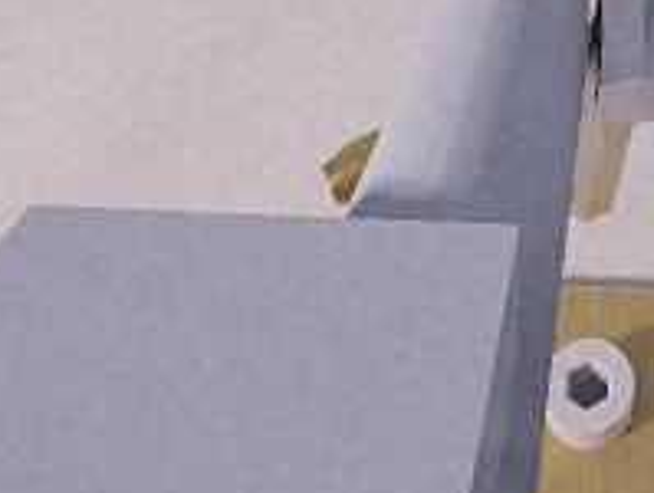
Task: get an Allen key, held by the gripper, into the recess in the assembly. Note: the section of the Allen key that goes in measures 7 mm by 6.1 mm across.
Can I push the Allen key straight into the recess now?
Not yet. Swing the Allen key's rear end 6.2 degrees to the left, pivoting on its tip. Move the Allen key 1.6 mm away from the viewer. Then push it straight in.

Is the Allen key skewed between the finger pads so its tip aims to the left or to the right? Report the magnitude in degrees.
6.1 degrees left

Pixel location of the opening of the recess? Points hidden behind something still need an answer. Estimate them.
(588, 383)

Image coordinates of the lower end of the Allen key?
(586, 196)

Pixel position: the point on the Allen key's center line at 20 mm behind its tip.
(606, 104)

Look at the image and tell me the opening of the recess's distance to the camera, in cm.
19.8 cm

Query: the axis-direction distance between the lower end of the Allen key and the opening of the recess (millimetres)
68.5

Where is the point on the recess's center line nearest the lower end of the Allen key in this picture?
(588, 184)

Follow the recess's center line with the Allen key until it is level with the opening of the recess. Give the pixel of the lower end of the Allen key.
(586, 393)
